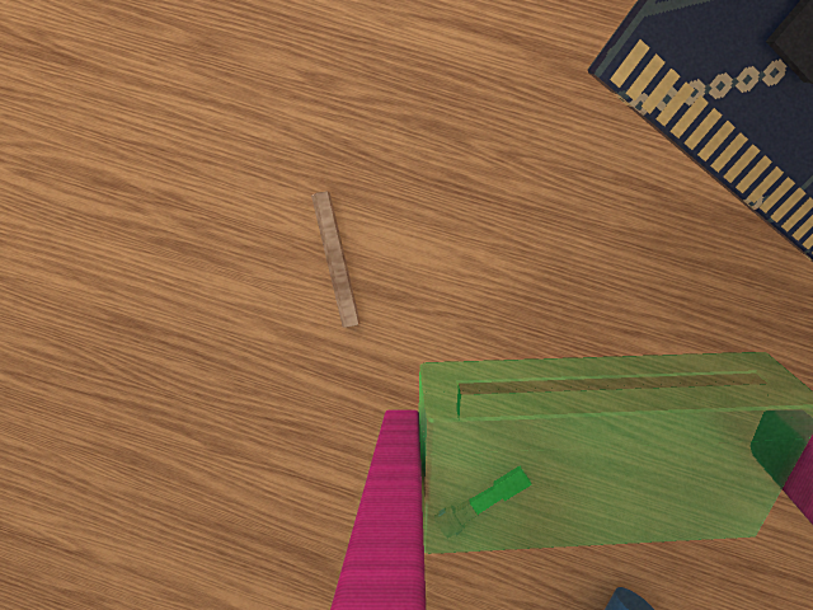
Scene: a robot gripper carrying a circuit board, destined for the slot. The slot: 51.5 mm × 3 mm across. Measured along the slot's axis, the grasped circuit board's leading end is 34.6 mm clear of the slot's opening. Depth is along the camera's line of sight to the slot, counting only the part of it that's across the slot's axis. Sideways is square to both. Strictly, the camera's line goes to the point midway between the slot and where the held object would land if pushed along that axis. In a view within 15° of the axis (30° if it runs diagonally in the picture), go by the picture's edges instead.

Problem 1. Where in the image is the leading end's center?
(758, 215)

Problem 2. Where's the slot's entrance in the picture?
(613, 382)

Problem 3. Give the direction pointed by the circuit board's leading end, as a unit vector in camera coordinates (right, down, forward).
[-0.54, 0.76, 0.36]

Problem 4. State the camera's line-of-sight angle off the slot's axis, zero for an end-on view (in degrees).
55°

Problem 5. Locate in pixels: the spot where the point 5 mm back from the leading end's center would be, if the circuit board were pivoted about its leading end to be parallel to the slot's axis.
(776, 166)

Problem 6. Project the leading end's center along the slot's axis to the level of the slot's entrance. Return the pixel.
(669, 454)

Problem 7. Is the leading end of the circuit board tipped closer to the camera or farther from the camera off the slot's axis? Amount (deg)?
closer, 22°

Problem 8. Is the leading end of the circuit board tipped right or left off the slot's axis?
left

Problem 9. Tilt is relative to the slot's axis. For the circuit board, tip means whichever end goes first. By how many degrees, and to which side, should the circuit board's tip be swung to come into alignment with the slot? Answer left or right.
25 degrees, right

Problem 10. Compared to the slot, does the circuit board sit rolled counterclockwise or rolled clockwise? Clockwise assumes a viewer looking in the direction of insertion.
counterclockwise

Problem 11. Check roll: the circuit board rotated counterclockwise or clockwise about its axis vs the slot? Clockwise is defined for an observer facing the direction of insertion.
counterclockwise

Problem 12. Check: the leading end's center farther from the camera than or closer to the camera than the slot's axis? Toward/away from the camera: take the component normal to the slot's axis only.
closer

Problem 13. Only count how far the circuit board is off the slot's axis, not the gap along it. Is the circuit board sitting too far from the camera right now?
No
